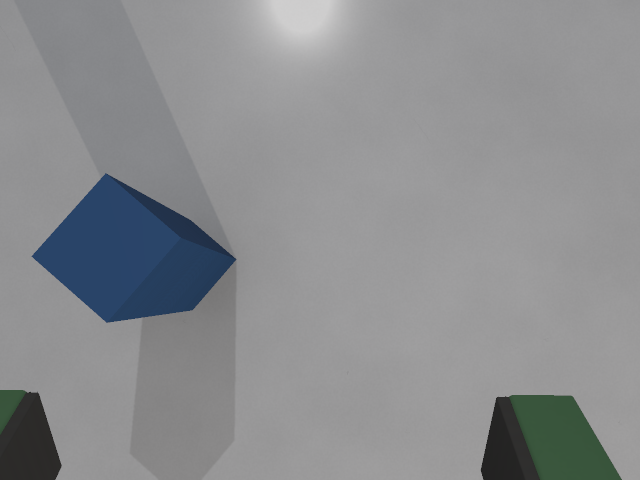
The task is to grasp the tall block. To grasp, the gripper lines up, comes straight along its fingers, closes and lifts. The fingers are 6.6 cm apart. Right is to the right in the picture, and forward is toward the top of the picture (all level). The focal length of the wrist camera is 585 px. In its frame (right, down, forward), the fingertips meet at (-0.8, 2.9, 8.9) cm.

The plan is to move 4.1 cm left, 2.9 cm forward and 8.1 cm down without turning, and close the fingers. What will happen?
It's held firmly, and lifts cleanly.
